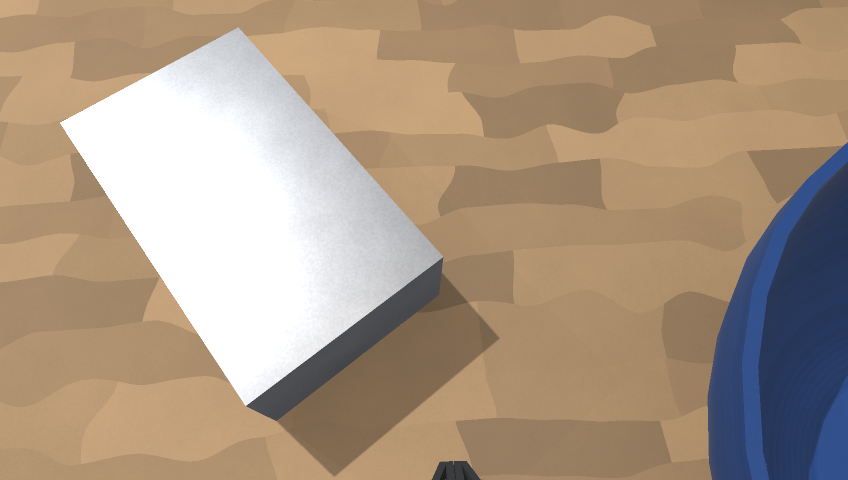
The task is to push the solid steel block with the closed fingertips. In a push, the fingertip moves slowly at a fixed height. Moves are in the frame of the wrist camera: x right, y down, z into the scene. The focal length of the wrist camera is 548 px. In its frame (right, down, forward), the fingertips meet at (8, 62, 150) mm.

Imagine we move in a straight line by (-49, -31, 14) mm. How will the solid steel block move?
It slides, and turns clockwise by about 10° (seen from above).
